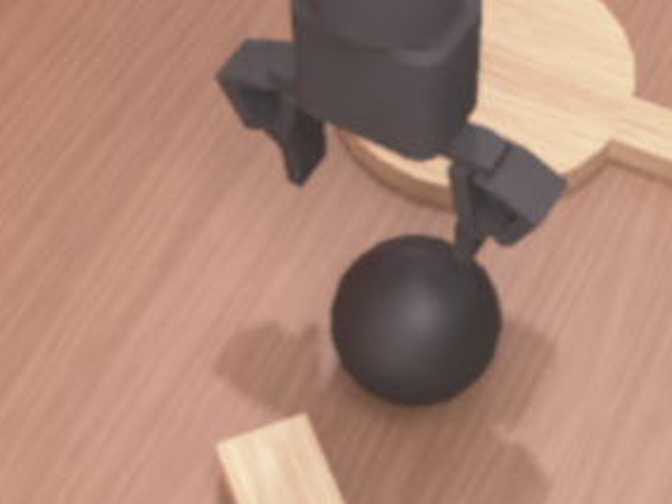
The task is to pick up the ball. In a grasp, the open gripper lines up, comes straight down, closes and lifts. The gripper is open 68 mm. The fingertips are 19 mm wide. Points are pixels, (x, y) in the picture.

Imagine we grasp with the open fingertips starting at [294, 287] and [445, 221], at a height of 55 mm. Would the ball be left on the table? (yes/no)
yes
